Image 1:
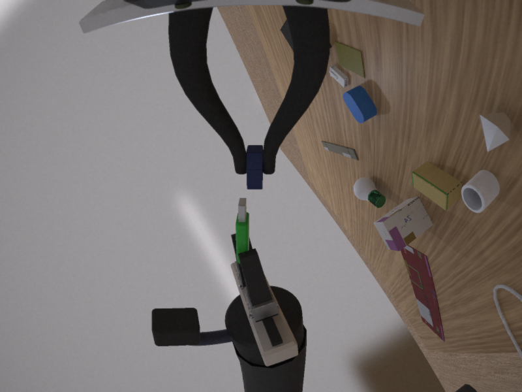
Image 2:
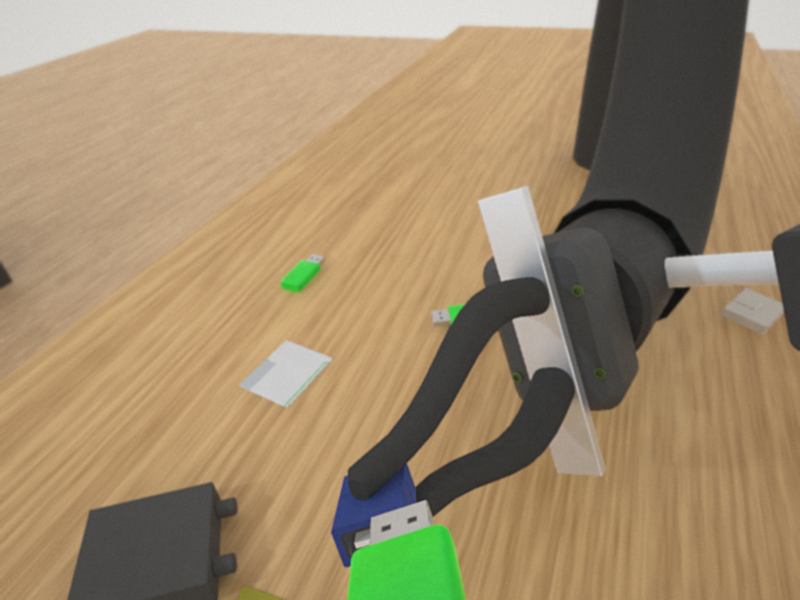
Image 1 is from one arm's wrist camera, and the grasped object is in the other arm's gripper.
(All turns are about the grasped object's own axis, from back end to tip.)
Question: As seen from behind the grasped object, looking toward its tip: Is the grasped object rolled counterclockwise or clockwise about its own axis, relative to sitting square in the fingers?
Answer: counterclockwise
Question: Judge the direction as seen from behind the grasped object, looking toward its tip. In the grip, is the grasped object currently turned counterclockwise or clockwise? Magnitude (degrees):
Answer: counterclockwise, 18°
